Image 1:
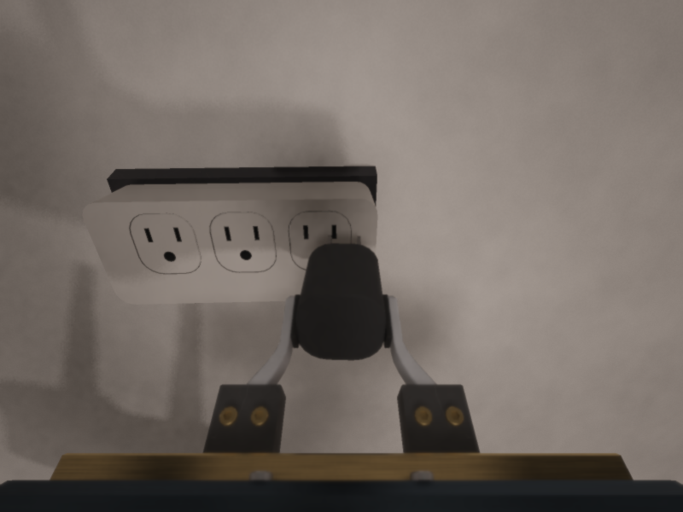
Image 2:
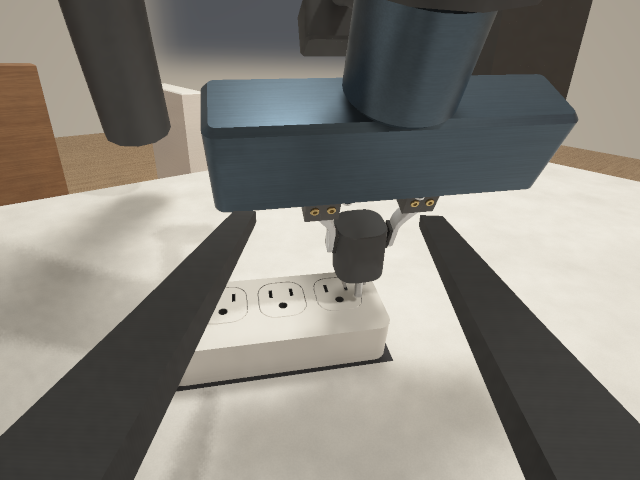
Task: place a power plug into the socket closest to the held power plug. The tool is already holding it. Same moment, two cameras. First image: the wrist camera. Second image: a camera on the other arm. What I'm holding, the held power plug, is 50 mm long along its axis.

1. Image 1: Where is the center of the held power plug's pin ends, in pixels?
(344, 251)
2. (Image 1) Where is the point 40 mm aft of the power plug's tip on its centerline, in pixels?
(341, 310)
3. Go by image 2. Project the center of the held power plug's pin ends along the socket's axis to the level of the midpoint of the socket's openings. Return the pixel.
(354, 294)
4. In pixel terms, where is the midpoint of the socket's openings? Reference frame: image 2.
(337, 293)
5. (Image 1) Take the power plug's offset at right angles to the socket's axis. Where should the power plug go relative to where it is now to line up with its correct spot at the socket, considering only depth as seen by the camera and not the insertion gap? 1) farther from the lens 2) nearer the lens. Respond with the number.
2
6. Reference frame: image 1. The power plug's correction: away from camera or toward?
Toward the camera.
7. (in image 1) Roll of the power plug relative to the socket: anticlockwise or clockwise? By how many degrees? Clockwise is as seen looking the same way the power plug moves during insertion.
Clockwise, 1°
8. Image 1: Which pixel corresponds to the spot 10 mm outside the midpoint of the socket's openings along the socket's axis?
(319, 252)
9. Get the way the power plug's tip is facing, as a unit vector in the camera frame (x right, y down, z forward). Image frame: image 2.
[-0.01, 0.81, 0.59]
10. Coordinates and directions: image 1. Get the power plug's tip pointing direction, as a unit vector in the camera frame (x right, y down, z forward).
[0.03, -0.51, 0.86]
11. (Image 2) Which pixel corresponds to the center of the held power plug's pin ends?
(355, 288)
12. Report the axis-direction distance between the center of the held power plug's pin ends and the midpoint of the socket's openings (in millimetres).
4.3 mm
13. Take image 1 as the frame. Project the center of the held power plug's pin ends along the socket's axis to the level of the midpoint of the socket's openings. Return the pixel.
(343, 247)
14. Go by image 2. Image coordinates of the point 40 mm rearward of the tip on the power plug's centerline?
(359, 237)
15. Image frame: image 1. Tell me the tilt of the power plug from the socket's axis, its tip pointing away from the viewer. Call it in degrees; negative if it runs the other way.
-2
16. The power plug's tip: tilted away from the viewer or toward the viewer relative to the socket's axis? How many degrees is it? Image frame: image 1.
Toward, 2°
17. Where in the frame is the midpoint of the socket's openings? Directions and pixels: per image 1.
(320, 242)
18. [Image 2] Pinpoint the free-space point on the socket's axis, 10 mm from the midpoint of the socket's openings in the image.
(338, 280)
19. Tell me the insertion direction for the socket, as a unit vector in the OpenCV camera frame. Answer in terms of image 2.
[-0.06, 0.84, 0.55]
